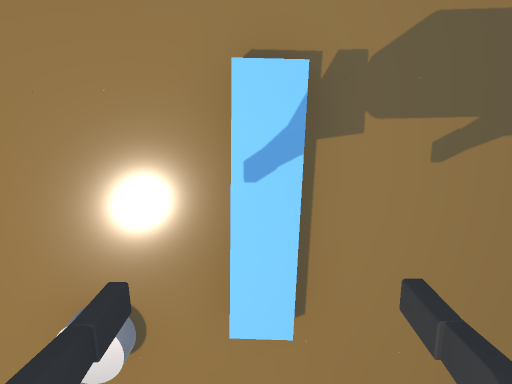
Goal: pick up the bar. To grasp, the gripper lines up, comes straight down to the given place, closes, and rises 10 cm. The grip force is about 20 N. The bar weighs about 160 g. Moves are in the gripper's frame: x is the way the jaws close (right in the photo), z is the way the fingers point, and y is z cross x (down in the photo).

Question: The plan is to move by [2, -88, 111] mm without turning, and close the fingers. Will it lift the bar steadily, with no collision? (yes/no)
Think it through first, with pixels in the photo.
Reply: Open fingertips: [187, 68] and [339, 64]
Their height above the table: 5 mm
Way in: clear.
The fingers overlap it by 18 mm from their tips.
Width at the pads: 42 mm
Once gripped, the pads press on it head-on.
Weight: about 160 g
Center of mass: [265, 207], 88 mm horizontally from the middle of where it's gripped
The pads can hold that.
Answer: yes
